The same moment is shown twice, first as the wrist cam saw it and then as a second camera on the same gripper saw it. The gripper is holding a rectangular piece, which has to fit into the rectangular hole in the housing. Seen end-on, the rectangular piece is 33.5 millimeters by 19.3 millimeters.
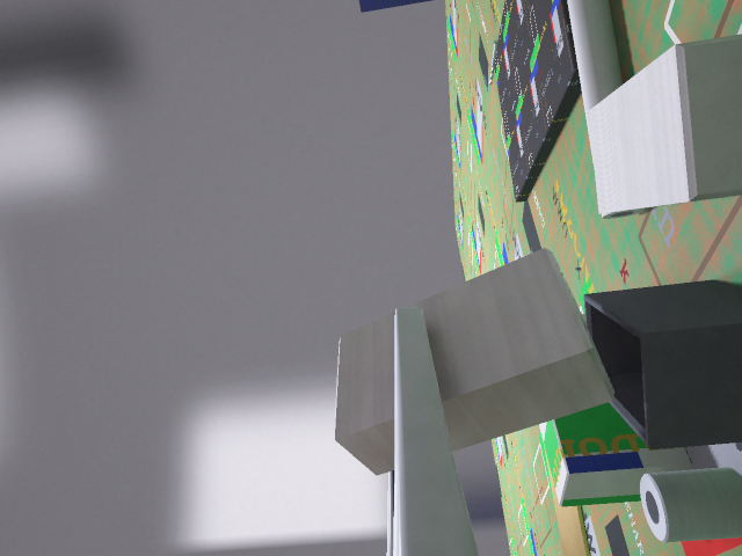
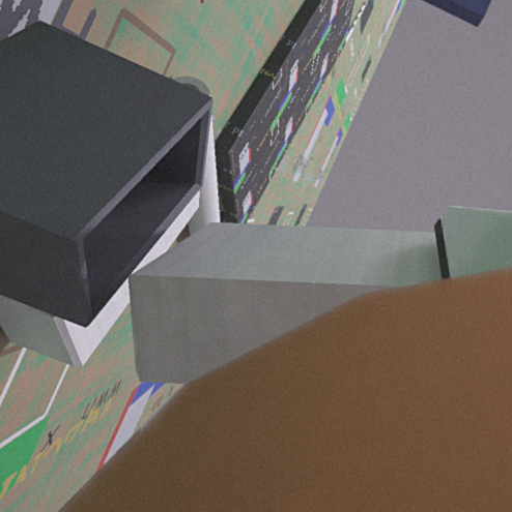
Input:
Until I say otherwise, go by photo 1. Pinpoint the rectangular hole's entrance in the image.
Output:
(611, 361)
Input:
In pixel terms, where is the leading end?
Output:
(581, 317)
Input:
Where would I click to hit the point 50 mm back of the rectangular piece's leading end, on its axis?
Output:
(393, 388)
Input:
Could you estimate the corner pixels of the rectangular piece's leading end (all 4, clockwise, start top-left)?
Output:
(552, 251), (573, 295), (614, 391), (593, 347)
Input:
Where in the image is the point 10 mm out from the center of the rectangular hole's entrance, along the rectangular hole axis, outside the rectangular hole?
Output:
(570, 365)
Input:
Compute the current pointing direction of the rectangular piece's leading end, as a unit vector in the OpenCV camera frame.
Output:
[0.86, -0.40, -0.33]
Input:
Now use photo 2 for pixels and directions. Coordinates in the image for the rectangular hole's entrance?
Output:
(154, 206)
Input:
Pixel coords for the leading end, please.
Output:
(174, 290)
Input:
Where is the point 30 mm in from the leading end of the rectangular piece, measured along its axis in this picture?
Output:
(327, 297)
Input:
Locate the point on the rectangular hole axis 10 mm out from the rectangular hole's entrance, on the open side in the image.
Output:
(205, 228)
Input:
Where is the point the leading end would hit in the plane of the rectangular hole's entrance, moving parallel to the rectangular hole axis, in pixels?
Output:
(133, 274)
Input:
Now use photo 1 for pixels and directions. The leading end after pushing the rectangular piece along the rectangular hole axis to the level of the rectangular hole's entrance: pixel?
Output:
(618, 313)
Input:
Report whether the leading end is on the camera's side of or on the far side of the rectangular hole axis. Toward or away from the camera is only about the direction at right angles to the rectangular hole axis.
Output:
camera's side
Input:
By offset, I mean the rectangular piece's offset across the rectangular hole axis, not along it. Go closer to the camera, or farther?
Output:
Farther.
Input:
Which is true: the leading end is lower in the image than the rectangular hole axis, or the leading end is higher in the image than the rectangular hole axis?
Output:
higher
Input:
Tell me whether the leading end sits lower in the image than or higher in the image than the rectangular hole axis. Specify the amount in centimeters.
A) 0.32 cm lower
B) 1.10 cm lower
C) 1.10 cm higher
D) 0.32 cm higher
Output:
C
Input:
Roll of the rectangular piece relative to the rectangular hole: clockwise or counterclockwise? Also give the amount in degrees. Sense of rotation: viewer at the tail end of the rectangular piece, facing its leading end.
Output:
clockwise, 31 degrees
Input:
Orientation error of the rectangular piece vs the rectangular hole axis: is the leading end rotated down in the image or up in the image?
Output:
up
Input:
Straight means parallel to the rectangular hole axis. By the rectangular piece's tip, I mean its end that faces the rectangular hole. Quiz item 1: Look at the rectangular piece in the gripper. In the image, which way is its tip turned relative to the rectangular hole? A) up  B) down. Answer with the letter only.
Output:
A
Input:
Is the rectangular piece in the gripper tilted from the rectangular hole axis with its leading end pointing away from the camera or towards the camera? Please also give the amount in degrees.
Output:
towards, 17 degrees
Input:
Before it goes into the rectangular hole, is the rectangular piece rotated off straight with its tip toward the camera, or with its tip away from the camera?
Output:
It's rotated with its tip toward the camera.
